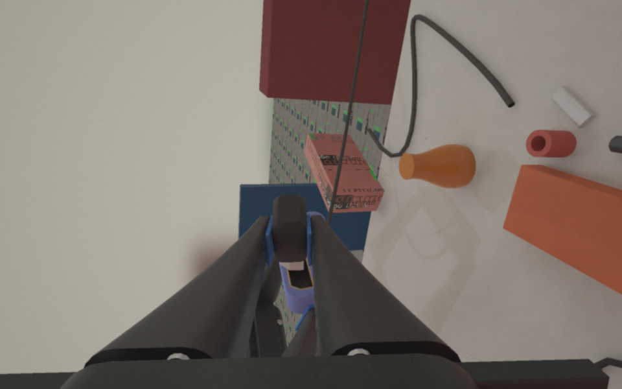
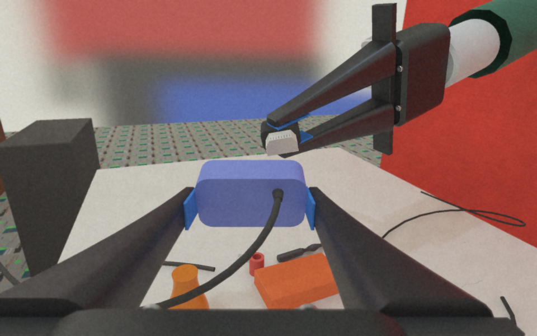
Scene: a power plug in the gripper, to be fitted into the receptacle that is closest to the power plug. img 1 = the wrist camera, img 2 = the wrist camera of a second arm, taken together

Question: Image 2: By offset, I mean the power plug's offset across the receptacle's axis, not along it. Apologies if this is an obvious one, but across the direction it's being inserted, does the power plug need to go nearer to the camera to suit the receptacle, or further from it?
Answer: further

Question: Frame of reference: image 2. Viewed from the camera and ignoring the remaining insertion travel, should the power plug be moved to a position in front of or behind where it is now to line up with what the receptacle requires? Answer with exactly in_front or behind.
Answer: behind

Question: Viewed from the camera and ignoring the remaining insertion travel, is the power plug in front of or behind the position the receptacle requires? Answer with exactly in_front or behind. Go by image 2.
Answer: in_front

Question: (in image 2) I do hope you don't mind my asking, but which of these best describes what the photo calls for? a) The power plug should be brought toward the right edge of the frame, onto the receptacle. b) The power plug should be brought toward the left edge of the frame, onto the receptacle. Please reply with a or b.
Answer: b

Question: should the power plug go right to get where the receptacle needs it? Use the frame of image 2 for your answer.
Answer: no
